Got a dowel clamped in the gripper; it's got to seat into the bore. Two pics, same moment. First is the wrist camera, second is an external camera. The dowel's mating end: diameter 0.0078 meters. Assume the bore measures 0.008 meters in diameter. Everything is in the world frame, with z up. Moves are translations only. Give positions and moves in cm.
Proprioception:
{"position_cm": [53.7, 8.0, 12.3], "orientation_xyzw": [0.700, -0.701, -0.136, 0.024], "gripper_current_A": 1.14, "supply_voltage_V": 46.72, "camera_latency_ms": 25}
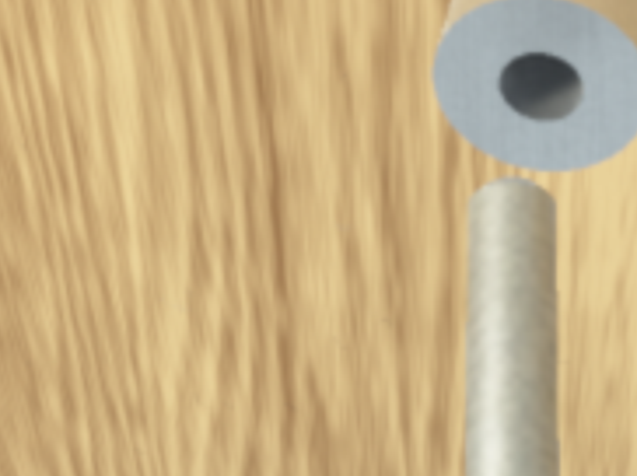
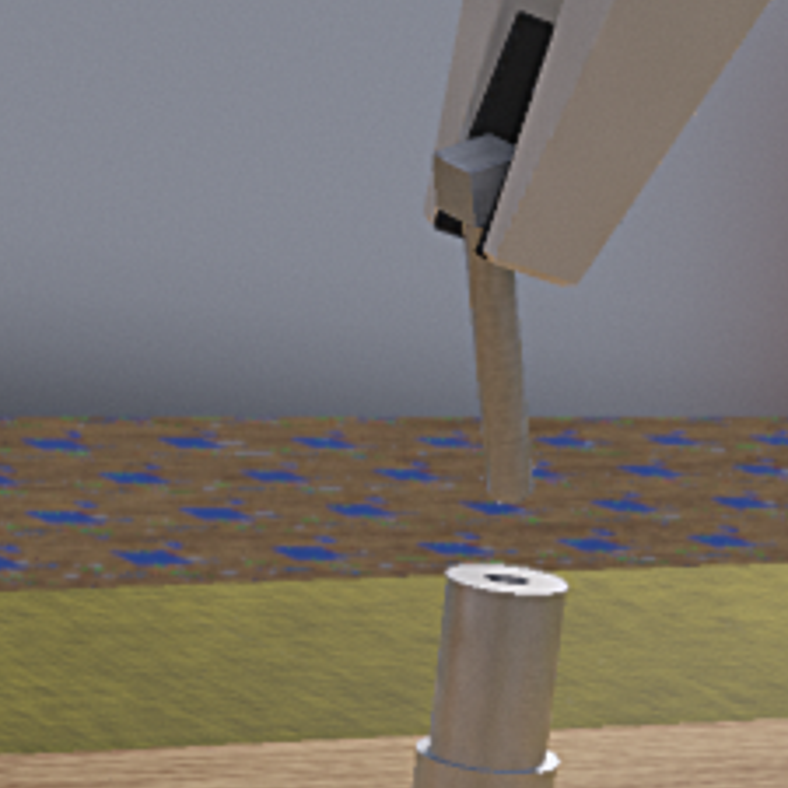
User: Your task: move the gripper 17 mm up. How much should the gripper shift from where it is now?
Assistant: [0.0, 0.0, 1.7]
